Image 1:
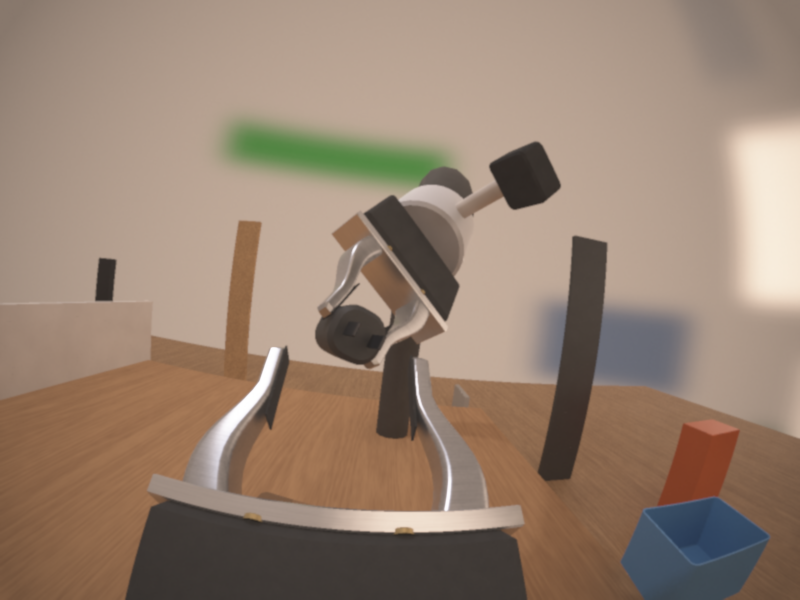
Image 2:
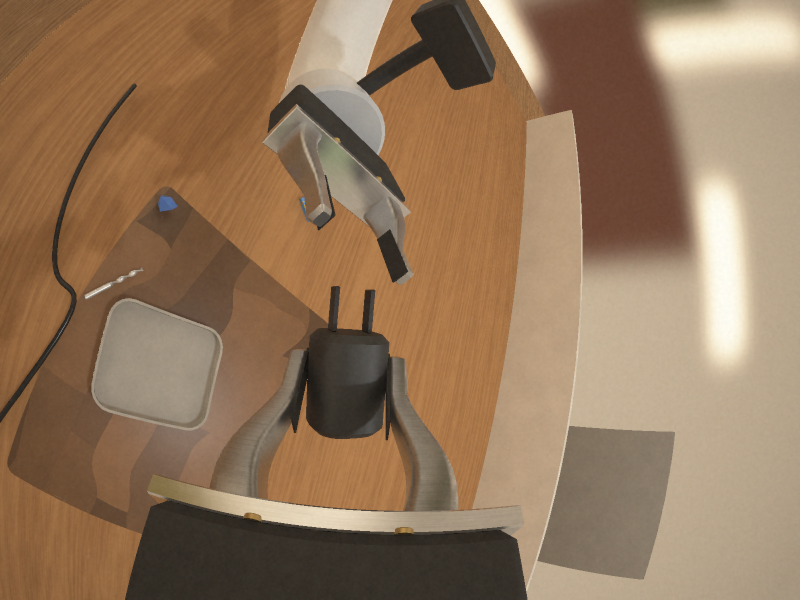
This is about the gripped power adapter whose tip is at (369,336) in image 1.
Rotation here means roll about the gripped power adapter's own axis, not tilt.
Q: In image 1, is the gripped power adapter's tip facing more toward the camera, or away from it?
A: toward

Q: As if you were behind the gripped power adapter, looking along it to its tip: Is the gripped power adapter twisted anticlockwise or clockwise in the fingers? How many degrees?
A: 22° clockwise
